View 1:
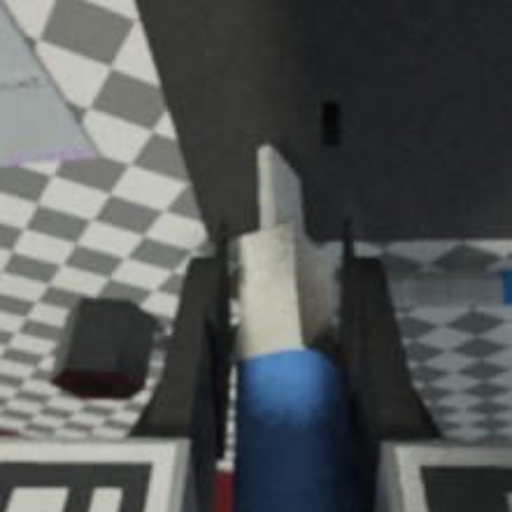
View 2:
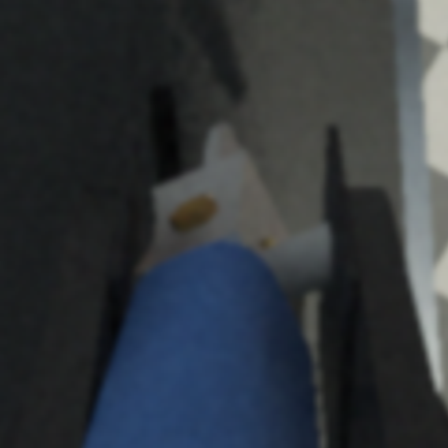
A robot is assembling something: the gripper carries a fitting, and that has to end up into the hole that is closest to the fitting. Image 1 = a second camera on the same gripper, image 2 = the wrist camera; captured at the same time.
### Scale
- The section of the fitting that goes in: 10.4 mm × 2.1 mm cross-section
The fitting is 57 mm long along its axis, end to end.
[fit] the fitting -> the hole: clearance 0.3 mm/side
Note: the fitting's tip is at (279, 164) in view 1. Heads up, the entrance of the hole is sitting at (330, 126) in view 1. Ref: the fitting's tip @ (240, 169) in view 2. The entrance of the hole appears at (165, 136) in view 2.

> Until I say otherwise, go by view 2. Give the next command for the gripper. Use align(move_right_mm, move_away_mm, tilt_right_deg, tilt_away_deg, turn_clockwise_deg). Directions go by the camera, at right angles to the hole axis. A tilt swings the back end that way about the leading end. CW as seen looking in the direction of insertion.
align(-7.7, -0.5, 5, 0, 22)
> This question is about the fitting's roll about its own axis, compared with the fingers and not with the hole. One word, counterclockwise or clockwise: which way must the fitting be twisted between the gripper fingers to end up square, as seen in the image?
clockwise
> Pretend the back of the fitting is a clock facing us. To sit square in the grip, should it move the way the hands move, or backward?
It should move the way the hands move, 25.9°.
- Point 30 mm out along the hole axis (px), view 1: (335, 311)
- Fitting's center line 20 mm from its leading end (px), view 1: (286, 291)
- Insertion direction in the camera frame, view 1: [0.04, -0.73, 0.69]
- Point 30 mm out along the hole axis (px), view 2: (153, 272)
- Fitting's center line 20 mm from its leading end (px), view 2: (230, 267)
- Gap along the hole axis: 8.0 mm
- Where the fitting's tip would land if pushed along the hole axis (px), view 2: (237, 141)
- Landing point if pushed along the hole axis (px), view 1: (281, 123)
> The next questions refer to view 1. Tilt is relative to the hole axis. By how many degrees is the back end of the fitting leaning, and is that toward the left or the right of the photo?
4.6°, toward the right.
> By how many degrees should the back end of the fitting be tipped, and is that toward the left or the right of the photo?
4.6°, toward the left.
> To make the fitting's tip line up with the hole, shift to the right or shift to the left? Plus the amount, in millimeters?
7.7 mm right
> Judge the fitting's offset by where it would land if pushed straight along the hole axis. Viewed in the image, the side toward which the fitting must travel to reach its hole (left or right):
Right
